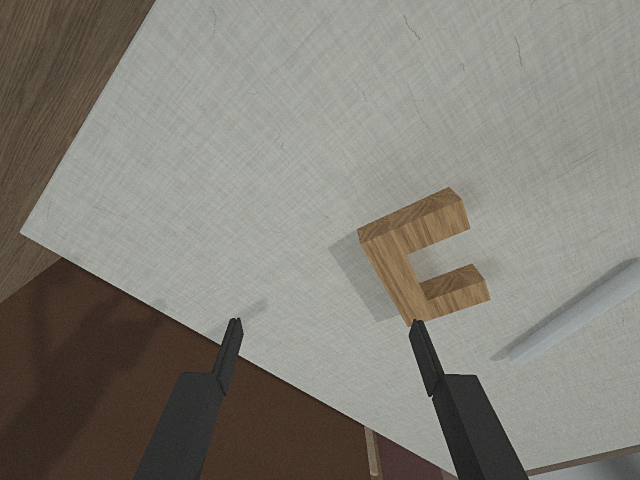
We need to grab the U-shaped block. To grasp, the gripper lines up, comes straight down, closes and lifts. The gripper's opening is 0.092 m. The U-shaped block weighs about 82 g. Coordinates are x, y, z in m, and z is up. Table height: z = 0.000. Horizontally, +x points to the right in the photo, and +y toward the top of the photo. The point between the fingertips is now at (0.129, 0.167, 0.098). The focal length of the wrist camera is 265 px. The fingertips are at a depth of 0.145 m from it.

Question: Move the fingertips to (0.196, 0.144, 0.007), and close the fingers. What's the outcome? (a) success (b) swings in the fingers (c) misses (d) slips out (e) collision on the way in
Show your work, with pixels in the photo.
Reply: Open fingertips: (347, 257) and (450, 259)
Their height above the table: 0.007 m
Way in: clear.
The fingers overlap it by 0.016 m from their tips.
Width at the pads: 0.036 m
Once gripped, the pads press on it about 10° from head-on.
Weight: about 82 g
Center of mass: (418, 268), 0.027 m horizontally from the middle of where it's gripped
The pads can hold that.
Answer: a

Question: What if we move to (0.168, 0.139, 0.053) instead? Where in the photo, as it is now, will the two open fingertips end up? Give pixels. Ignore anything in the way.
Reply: (315, 300) and (437, 301)

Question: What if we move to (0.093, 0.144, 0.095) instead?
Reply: (190, 346) and (342, 348)
